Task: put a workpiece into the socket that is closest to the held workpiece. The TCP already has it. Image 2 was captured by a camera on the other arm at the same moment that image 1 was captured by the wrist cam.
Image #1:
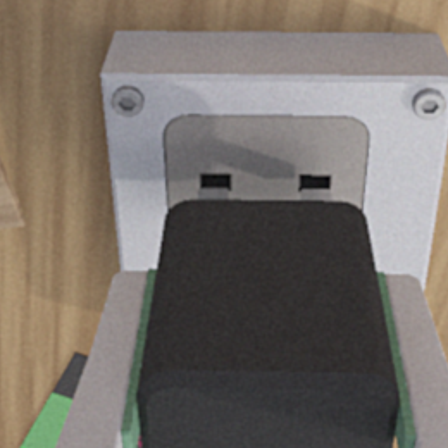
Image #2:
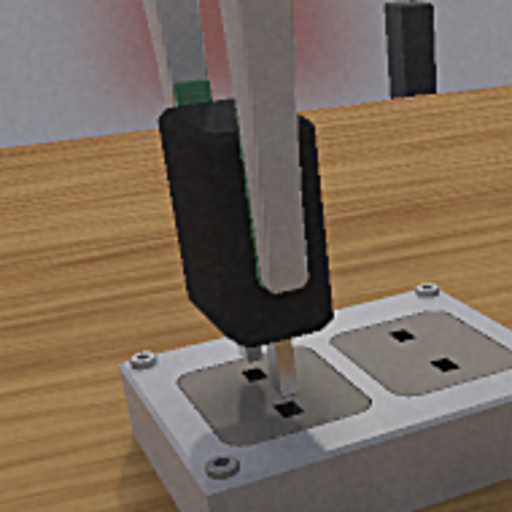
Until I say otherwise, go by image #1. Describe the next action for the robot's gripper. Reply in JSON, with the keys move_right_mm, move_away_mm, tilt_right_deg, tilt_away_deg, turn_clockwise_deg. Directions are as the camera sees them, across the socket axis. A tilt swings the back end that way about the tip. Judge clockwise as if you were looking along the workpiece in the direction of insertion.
{"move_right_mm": 0.2, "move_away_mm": 0.3, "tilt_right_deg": 0, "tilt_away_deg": 0, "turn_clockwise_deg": 0}
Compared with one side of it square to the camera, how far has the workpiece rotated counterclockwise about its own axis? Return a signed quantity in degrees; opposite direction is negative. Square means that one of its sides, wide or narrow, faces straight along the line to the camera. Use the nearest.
-1
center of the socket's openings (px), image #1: [265, 182]
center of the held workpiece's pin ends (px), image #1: [264, 194]
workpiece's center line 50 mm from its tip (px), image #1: [266, 386]
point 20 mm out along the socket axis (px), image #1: [266, 243]
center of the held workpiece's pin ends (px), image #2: [267, 373]
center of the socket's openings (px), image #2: [271, 391]
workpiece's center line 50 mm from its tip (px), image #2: [237, 156]
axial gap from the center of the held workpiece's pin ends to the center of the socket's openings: 4.7 mm
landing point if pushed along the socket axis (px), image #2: [269, 391]
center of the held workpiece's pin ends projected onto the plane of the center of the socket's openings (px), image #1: [264, 181]
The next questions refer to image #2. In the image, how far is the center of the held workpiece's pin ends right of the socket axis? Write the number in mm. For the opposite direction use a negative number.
-0.3
